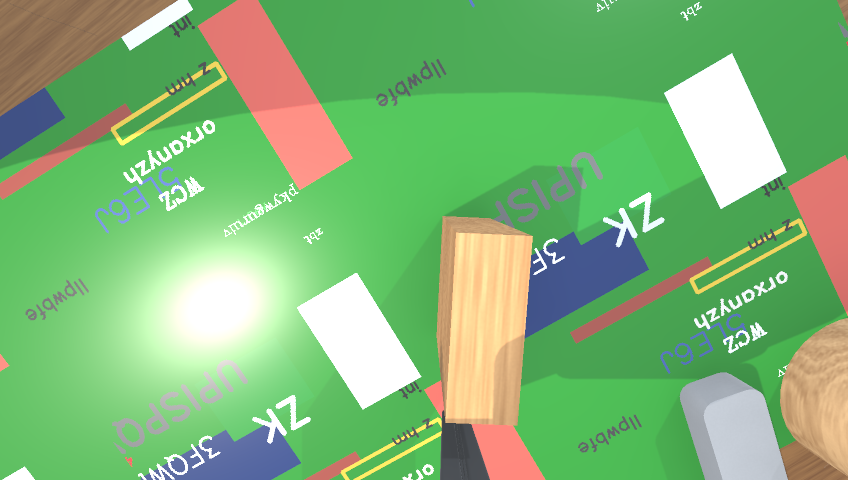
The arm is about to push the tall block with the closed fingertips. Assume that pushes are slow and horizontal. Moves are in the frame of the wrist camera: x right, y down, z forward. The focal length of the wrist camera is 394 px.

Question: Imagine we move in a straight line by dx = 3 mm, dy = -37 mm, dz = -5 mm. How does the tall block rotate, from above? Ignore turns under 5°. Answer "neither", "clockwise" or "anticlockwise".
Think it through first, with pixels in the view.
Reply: The push goes from [454, 426] to [464, 331].
In the view, it goes mostly up.
The center of mass is at [472, 298]. Projected to the push's height, it's at [468, 291].
The push's line passes through the center of mass.
Pushing up, through the center of mass, slides it with almost no turn.
Answer: neither

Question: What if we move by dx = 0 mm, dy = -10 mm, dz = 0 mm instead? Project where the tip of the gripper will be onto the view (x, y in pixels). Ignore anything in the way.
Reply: [454, 398]

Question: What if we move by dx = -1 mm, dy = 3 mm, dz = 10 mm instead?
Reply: [448, 422]
